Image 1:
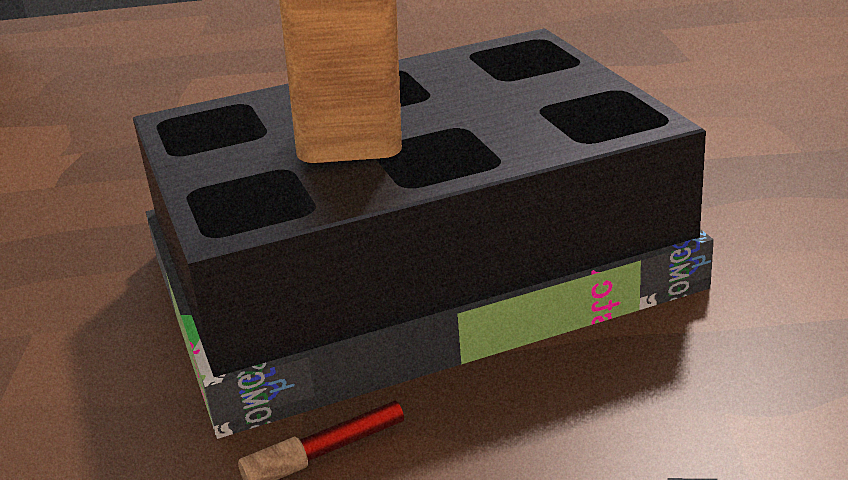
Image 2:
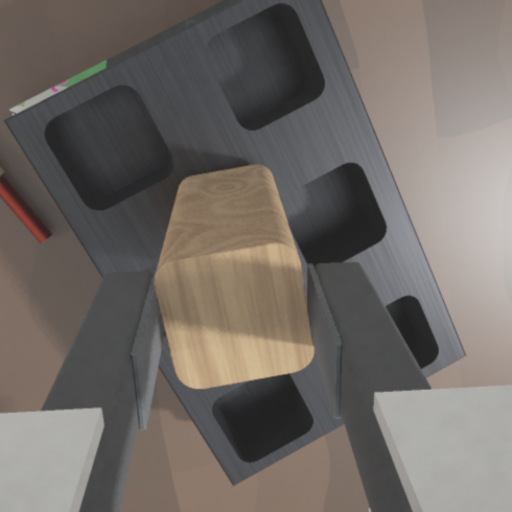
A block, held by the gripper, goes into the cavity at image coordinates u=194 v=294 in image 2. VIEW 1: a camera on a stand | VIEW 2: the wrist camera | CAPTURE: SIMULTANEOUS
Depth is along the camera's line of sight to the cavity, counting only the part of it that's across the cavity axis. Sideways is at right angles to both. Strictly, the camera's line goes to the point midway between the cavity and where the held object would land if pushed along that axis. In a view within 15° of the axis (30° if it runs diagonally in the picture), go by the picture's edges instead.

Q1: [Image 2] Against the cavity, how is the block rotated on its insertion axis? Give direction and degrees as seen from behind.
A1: Clockwise 15.8°

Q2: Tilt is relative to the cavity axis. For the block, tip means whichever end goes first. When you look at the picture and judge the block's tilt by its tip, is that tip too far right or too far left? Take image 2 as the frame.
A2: The tip is too far right.

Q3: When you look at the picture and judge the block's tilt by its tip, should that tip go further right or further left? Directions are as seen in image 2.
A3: The tip should go further left.

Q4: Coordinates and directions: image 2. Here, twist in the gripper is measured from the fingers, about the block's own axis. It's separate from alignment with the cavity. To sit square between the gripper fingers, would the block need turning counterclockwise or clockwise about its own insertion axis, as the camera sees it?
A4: Clockwise

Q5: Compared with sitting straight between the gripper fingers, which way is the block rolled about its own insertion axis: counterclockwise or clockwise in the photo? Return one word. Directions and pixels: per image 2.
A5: counterclockwise

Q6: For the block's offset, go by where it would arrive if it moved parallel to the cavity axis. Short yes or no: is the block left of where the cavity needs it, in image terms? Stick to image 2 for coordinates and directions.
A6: No

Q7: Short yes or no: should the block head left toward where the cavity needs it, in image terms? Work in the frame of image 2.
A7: Yes

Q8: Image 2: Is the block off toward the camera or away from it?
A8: toward
